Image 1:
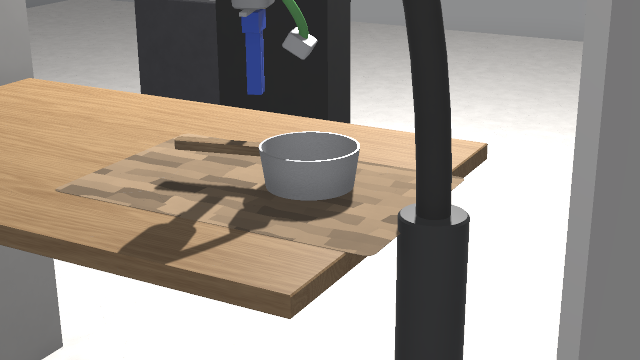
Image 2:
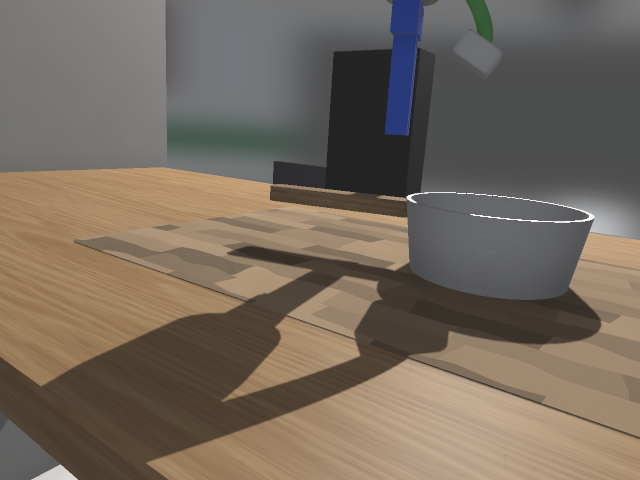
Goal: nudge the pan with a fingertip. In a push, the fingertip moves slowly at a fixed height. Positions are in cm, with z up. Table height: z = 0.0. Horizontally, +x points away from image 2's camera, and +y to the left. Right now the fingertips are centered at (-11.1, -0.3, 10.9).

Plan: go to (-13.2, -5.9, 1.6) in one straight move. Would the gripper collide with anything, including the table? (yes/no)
no
